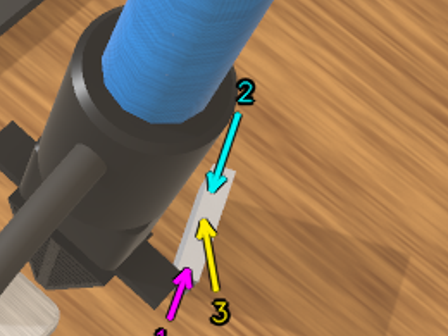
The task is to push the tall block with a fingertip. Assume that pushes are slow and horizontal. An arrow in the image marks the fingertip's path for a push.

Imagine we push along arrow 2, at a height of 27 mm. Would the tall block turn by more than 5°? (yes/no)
no
